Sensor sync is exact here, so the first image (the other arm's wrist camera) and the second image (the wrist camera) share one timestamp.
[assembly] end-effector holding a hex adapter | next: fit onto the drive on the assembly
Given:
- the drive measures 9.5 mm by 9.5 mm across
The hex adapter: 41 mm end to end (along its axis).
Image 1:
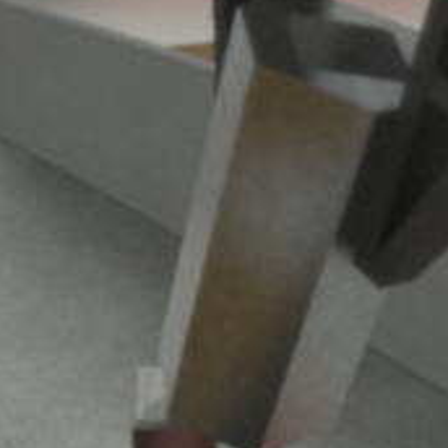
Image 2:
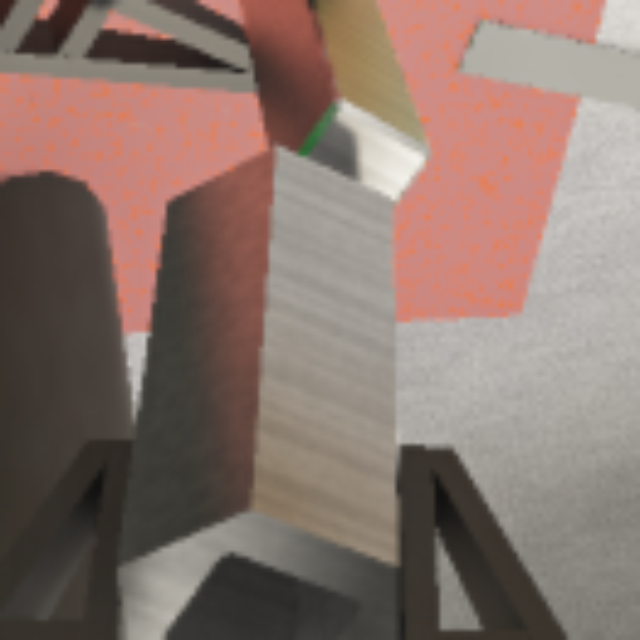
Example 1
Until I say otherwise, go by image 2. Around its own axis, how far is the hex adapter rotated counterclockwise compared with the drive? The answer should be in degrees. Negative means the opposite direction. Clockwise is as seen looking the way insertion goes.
6

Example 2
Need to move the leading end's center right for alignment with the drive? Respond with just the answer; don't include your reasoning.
yes

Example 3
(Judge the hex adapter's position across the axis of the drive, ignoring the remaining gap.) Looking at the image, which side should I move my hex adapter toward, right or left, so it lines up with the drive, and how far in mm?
Right, 7 mm

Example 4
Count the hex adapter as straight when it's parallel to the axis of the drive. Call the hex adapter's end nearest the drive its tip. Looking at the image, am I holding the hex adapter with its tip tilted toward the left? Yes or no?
No

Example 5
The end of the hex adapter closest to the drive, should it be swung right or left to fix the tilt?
It should be swung left.

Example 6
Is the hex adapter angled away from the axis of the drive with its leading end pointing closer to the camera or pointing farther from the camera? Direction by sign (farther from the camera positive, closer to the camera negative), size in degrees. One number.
-7

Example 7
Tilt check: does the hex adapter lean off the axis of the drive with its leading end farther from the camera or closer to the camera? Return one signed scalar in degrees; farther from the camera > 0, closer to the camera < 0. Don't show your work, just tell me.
-7

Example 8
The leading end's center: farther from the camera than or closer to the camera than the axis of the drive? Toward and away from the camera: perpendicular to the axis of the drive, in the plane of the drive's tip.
farther
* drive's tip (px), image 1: (174, 393)
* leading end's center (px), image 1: (244, 388)
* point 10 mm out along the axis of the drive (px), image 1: (172, 322)
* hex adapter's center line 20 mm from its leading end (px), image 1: (290, 239)
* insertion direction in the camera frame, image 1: [0.00, 0.72, 0.70]
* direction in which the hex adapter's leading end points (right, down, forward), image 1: [-0.19, 0.69, 0.70]
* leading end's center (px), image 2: (282, 250)
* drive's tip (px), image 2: (354, 174)
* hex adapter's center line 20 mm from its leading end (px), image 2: (273, 415)
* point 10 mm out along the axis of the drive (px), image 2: (370, 231)
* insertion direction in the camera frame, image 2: [-0.08, -0.41, 0.91]
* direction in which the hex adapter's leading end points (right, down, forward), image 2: [0.05, -0.54, 0.84]
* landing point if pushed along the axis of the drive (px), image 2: (279, 233)
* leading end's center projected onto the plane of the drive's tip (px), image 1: (243, 408)
